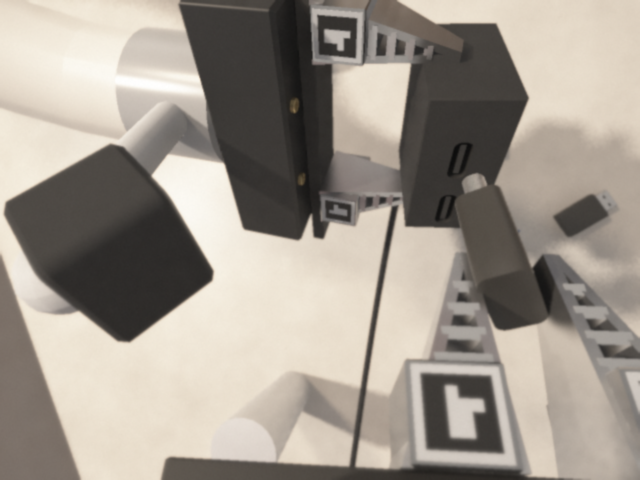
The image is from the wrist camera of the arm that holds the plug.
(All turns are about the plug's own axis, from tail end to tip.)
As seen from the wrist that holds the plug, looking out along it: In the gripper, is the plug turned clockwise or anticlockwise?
anticlockwise
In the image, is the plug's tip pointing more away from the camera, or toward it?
away
